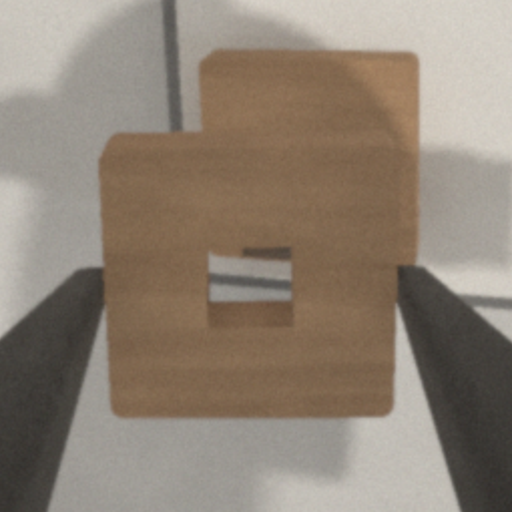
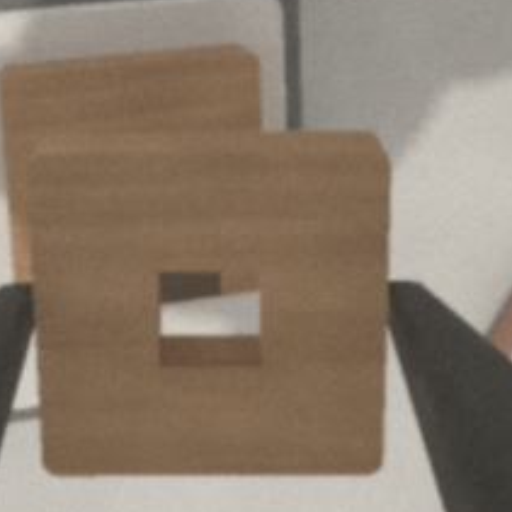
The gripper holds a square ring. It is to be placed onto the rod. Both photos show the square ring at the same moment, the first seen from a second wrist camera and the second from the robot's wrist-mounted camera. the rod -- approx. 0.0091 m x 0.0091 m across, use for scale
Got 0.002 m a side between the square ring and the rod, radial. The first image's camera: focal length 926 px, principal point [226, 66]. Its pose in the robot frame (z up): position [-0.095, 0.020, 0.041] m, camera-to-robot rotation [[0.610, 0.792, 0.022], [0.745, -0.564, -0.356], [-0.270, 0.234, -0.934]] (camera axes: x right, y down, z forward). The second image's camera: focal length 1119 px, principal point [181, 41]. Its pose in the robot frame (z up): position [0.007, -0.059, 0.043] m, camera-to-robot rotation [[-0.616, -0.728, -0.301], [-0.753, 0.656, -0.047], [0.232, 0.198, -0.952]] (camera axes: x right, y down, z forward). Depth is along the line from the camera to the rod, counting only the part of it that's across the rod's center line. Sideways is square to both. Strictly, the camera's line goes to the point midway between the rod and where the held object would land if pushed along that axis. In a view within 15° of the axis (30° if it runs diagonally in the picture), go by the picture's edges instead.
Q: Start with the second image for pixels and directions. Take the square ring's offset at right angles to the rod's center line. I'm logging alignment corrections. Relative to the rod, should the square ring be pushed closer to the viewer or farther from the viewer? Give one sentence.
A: It should be pushed farther from the viewer.

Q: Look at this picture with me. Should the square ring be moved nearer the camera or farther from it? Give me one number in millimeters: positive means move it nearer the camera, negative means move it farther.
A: -0.7 mm

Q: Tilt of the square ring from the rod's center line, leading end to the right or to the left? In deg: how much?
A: right, 13°

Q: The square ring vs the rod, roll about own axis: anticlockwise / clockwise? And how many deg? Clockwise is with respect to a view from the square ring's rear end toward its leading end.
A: clockwise, 2°

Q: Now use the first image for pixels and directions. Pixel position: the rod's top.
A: [267, 233]

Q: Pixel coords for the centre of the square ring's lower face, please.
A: [250, 263]

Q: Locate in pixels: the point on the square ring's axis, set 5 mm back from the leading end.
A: [250, 277]

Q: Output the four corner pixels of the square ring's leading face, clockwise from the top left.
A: [106, 132], [391, 129], [385, 386], [118, 387]

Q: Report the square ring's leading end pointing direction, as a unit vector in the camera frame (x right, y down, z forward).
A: [0.02, -0.22, 0.97]

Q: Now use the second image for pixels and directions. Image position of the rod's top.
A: [189, 269]

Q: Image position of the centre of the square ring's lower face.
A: [210, 289]

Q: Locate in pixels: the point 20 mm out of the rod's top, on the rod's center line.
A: [227, 333]

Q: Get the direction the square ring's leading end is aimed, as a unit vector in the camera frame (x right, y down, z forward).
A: [0.02, -0.22, 0.97]

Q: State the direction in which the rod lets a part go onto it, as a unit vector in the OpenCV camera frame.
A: [-0.23, -0.20, 0.95]

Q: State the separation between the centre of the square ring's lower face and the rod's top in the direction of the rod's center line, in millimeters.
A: 9.4 mm

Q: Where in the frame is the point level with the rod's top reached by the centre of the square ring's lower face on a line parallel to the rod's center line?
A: [193, 262]

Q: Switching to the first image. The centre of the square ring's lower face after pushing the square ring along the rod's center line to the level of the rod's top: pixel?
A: [263, 239]
